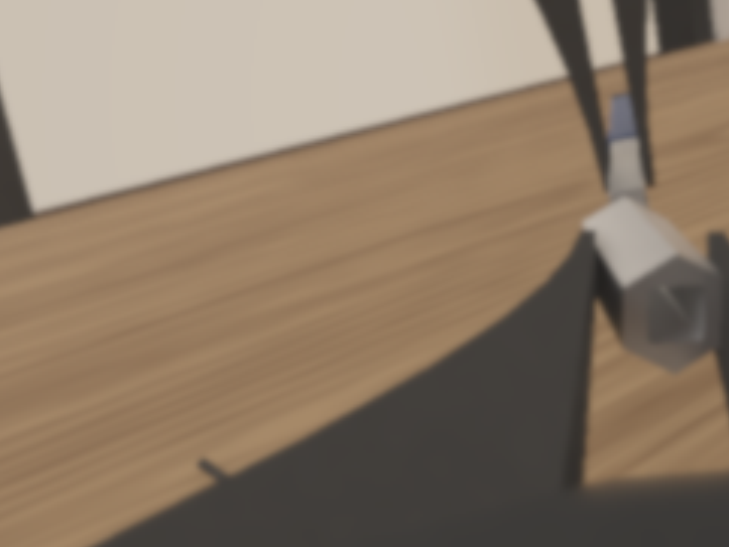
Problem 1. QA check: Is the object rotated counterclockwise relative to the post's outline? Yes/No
No
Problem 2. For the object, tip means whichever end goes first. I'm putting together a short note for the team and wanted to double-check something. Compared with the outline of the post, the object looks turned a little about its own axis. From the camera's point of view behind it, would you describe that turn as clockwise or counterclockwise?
Clockwise
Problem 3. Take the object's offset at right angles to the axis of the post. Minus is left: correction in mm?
1.2 mm
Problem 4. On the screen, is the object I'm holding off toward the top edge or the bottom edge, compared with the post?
bottom
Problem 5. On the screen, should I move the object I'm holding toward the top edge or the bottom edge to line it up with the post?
top
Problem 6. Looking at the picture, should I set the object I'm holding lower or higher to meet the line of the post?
higher
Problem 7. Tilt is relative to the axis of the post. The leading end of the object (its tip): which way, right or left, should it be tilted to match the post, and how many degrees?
Right, 11°
